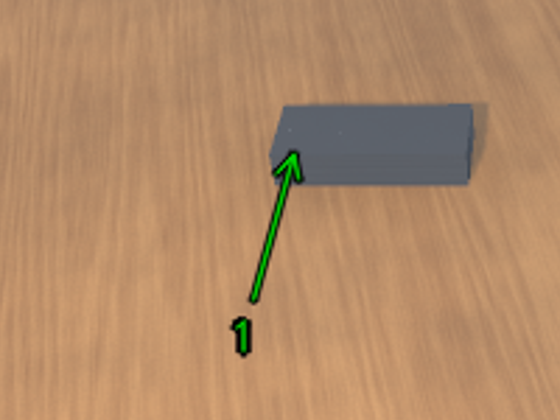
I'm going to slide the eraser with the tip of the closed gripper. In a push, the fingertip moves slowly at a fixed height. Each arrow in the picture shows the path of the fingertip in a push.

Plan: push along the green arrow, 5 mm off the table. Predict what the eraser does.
It slides, and turns clockwise by about 30° (seen from above).
